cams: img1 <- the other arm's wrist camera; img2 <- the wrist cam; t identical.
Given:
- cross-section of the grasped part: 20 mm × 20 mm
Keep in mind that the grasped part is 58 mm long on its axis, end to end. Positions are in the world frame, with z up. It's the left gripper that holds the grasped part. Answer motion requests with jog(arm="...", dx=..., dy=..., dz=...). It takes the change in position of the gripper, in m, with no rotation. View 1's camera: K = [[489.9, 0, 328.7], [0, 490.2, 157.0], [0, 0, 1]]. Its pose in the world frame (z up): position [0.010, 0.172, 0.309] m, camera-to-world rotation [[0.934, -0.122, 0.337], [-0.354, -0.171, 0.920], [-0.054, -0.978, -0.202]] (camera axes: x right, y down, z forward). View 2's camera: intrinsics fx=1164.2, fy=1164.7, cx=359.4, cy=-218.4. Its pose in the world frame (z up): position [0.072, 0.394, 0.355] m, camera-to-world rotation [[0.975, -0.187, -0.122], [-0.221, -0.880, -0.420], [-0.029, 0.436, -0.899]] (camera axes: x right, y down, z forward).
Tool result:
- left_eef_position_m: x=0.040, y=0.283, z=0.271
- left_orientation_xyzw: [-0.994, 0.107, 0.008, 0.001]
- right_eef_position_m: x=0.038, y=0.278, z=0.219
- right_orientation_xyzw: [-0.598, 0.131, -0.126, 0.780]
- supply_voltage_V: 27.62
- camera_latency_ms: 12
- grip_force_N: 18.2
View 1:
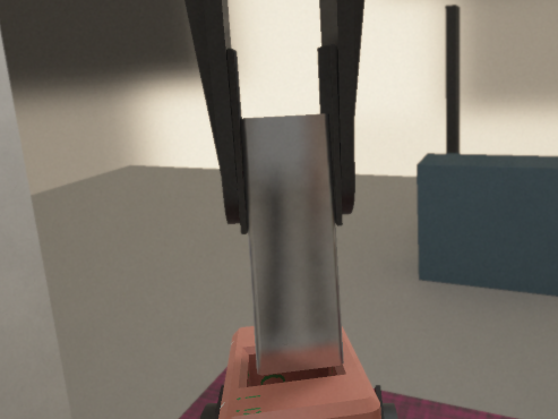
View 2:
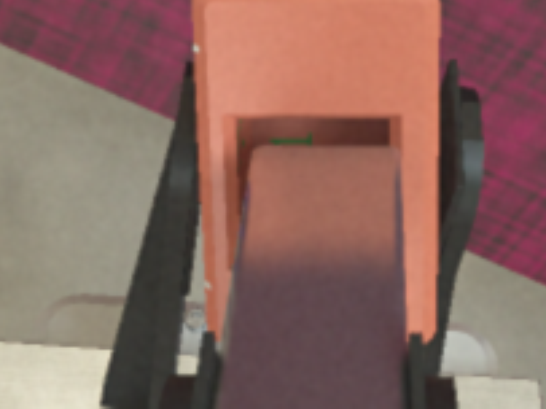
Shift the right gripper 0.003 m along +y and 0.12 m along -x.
jog(arm="right", dx=-0.120, dy=0.003, dz=0.000)
